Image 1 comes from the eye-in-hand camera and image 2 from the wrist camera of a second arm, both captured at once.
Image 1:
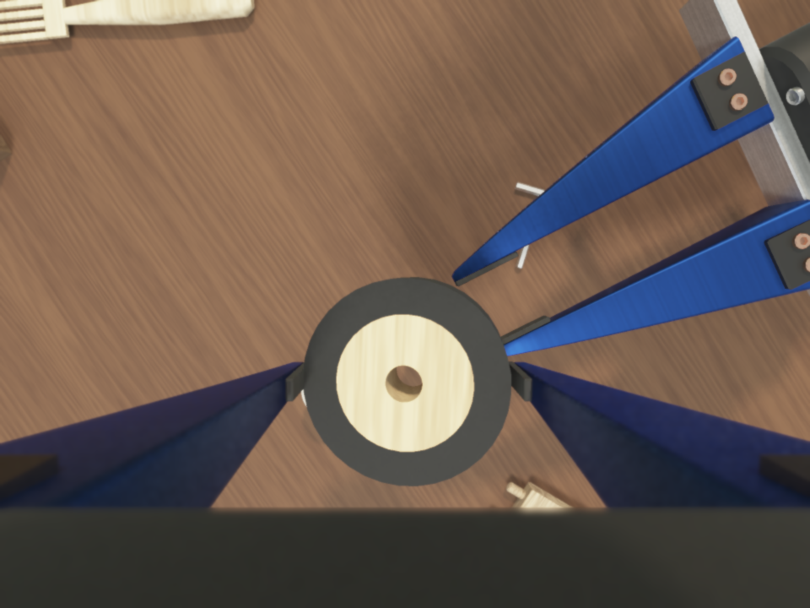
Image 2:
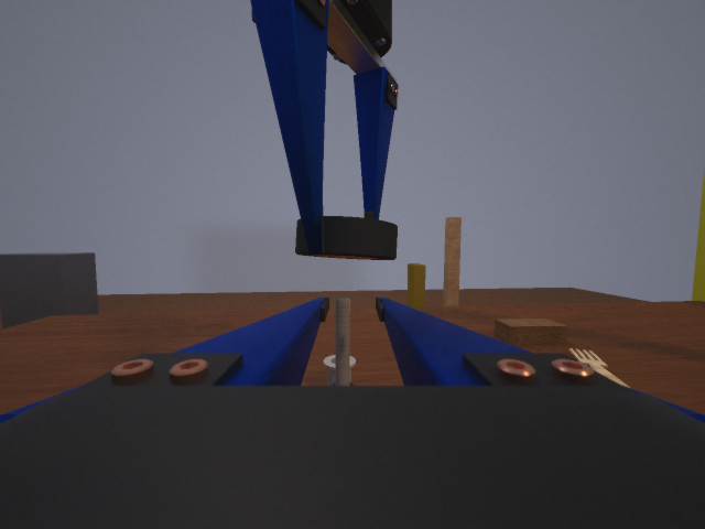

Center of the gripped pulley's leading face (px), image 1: [413, 369]
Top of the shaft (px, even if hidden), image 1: [426, 355]
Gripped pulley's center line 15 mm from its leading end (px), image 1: [405, 381]
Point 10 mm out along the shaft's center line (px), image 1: [426, 360]
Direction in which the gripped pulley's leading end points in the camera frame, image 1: [0.14, -0.08, 0.99]
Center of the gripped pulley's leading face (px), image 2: [345, 257]
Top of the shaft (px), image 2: [342, 298]
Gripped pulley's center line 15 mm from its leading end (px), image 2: [347, 230]
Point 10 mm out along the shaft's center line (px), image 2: [342, 280]
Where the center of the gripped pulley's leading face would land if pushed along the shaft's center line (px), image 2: [345, 297]
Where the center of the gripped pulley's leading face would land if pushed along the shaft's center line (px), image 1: [415, 355]
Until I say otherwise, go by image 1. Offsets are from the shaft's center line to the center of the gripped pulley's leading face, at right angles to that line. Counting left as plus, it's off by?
4.0 mm
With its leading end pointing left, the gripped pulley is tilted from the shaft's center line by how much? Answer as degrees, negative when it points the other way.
-6
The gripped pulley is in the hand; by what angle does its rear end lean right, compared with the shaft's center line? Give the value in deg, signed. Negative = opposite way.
-6
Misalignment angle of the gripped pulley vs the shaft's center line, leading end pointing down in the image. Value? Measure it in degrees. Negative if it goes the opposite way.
0
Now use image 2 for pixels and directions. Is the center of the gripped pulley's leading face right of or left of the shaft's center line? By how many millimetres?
Right, 1.7 mm
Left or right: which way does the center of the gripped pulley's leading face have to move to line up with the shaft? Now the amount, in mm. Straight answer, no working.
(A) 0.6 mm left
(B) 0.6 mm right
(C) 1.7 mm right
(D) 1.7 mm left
D
